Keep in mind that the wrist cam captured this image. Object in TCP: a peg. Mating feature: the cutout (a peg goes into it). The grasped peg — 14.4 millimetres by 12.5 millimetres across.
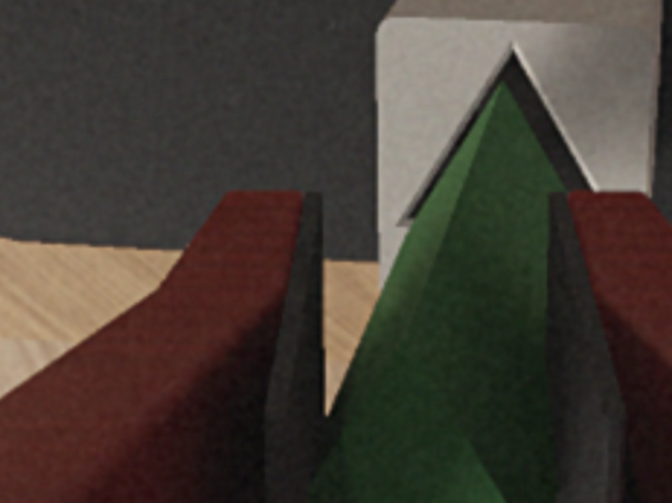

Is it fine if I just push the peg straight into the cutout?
Yes. It's lined up and straight, so push it straight in.
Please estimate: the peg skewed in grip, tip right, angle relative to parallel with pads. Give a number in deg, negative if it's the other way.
9
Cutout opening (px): x=511, y=170
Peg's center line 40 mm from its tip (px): x=417, y=450
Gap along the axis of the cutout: 4.2 mm
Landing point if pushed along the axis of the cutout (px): x=507, y=168
